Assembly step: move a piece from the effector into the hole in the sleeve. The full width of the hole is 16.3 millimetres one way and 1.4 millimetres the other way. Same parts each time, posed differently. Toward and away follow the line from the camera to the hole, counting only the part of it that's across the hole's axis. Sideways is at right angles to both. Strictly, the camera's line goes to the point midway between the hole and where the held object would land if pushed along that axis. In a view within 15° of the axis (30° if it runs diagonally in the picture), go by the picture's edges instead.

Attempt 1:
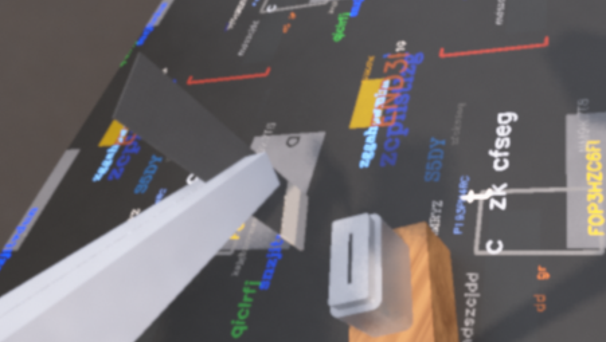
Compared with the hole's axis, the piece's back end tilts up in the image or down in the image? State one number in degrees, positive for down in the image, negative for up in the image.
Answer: 0

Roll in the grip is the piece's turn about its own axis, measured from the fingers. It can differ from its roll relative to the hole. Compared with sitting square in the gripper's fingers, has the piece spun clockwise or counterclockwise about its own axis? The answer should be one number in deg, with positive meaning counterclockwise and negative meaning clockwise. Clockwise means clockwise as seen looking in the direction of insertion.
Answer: 0

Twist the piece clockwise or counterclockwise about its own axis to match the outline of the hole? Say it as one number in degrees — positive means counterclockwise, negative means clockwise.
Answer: 0

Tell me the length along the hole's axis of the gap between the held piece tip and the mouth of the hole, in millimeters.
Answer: 26 mm

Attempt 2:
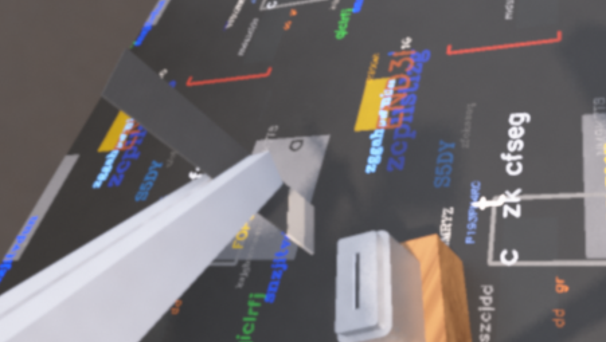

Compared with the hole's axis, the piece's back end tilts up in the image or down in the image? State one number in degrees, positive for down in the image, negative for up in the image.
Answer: -3

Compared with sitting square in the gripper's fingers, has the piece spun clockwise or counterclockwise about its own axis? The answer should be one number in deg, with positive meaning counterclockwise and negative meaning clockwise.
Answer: 10

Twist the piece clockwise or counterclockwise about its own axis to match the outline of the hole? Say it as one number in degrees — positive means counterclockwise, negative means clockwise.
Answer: -11

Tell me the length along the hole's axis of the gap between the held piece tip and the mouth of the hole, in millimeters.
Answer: 22 mm

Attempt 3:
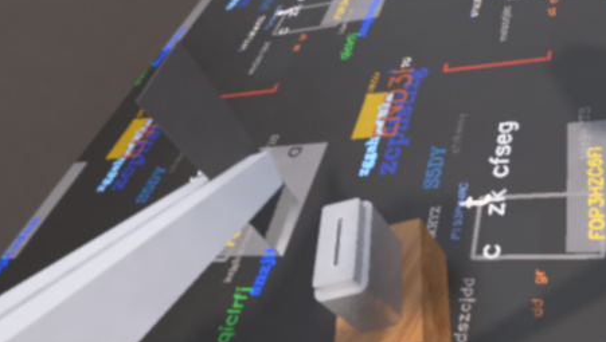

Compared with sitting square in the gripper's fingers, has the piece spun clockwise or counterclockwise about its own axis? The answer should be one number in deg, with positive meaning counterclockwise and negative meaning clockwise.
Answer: -11

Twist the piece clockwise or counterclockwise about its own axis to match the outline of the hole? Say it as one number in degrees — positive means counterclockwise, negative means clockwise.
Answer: 10

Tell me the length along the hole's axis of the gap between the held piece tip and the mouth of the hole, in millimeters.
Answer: 19 mm

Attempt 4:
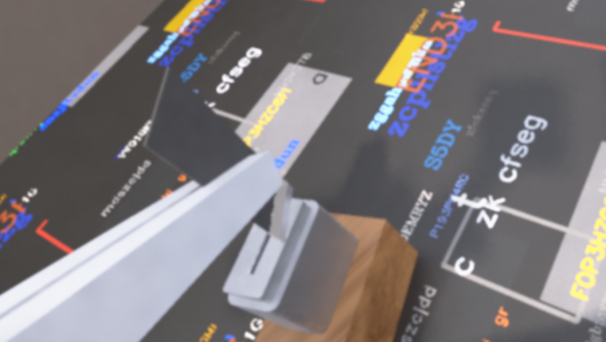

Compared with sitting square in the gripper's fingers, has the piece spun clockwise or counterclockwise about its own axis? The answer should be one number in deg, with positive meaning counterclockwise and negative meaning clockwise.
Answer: -7

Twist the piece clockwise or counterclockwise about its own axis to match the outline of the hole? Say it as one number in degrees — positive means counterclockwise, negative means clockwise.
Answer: -14

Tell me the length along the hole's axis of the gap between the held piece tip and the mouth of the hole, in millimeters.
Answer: 2 mm

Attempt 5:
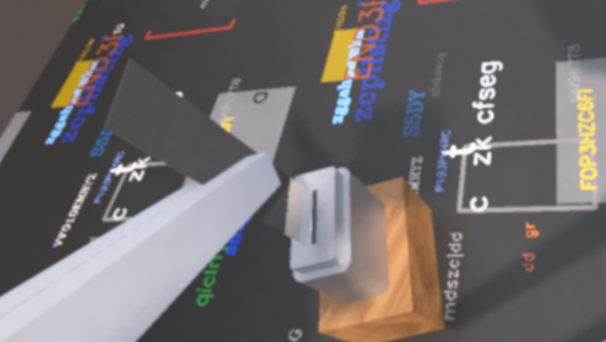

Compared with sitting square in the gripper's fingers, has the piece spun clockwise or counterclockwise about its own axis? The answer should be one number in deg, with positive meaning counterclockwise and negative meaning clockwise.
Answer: 0

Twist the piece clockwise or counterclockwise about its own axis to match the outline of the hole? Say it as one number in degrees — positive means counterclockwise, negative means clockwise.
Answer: 0

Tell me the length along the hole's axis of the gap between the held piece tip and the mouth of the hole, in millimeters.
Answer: 2 mm
